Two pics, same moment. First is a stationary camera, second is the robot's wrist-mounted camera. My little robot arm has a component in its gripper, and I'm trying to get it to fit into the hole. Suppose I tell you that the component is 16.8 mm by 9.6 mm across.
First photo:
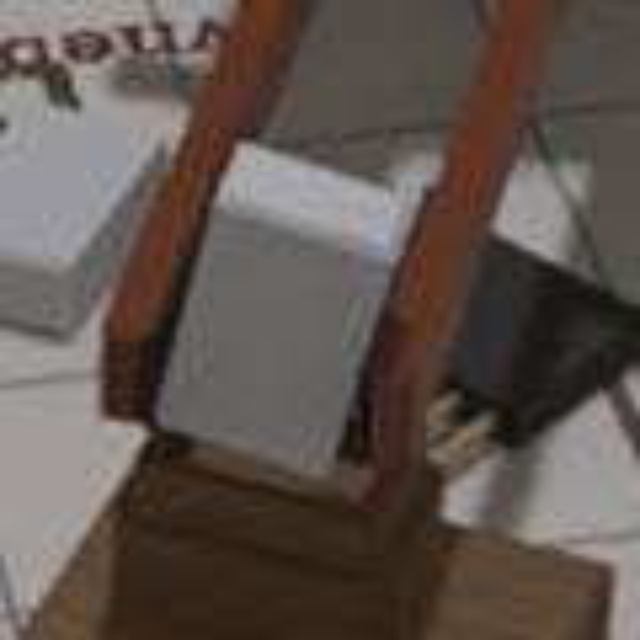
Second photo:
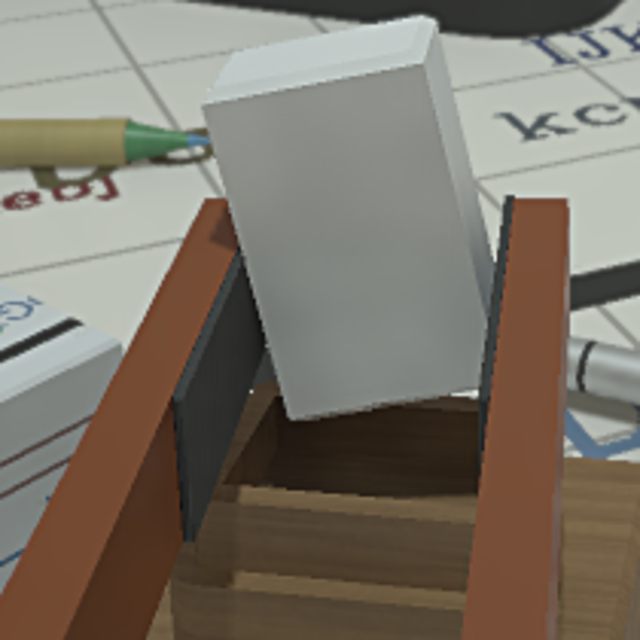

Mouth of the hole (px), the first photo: (281, 442)
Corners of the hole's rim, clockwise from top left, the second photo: (274, 396), (509, 414), (476, 506), (221, 484)
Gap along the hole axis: 4.1 mm
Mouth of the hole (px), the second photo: (370, 448)
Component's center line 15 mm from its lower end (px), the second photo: (360, 209)
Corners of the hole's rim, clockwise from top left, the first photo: (208, 379), (402, 429), (356, 506), (159, 454)
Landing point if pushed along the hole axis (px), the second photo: (406, 423)
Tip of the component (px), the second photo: (404, 377)
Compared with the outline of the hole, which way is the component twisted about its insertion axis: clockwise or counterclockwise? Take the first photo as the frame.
It's twisted counterclockwise.
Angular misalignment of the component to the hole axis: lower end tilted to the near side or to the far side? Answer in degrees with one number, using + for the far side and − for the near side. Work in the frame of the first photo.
+3
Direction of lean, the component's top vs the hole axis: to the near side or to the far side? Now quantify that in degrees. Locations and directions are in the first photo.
3 degrees to the near side
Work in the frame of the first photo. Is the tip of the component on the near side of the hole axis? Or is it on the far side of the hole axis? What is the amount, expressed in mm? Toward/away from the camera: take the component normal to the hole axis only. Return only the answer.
3.0 mm to the near side
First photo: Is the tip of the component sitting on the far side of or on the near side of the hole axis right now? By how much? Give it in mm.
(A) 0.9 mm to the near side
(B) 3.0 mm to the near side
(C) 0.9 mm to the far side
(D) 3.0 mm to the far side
B
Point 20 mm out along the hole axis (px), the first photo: (288, 272)
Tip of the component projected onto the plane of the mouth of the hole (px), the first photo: (248, 460)
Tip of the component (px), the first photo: (249, 426)
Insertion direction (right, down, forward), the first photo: [-0.02, 0.75, 0.66]
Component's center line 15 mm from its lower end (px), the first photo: (284, 306)
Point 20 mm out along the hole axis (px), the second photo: (360, 216)
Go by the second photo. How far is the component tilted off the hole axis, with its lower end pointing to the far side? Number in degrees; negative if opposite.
-2
